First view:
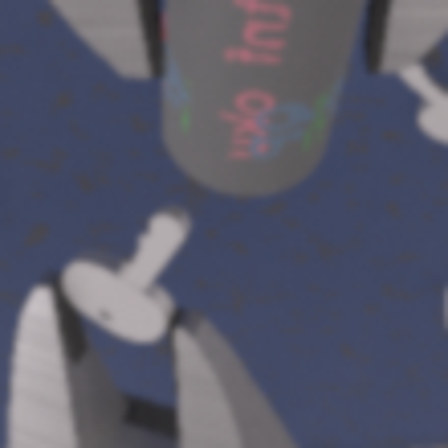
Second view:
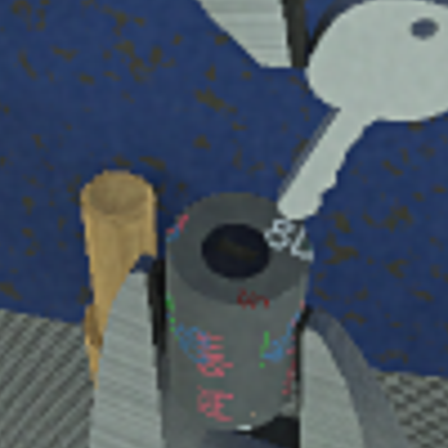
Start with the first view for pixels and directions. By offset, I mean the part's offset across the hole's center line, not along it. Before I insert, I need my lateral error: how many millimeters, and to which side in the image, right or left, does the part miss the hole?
11 mm, left
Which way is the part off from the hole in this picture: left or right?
left
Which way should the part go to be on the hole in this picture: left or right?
right
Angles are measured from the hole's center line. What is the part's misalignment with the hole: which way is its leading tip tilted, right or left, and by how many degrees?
Right, 17 degrees
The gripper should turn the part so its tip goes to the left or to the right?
So the tip goes to the left.
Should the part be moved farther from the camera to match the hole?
Yes
